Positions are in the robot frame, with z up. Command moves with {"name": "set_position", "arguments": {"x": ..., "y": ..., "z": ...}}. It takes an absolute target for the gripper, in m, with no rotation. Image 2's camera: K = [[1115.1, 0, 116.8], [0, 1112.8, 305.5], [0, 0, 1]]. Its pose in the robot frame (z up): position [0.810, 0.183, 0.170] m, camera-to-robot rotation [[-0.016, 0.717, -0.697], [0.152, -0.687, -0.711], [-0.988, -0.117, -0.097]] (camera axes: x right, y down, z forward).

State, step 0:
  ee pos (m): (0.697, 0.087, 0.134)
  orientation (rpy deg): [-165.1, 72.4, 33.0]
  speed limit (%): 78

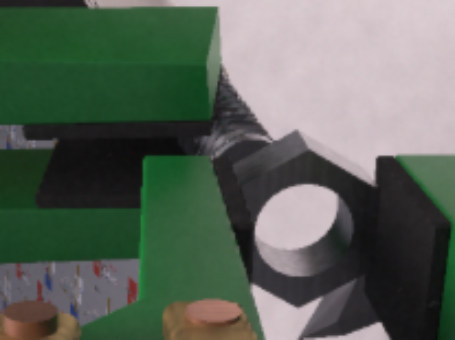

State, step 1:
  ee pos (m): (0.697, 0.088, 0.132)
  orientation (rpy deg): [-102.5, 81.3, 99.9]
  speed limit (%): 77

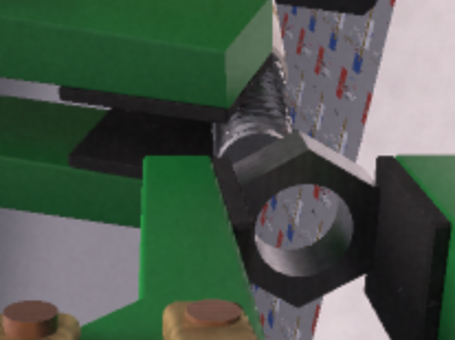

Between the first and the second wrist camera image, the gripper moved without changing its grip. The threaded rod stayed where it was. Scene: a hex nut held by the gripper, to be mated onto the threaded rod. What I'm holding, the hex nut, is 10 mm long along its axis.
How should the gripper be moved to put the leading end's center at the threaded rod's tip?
{"name": "set_position", "arguments": {"x": 0.690, "y": 0.089, "z": 0.137}}
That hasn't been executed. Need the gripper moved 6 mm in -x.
{"name": "set_position", "arguments": {"x": 0.691, "y": 0.088, "z": 0.132}}
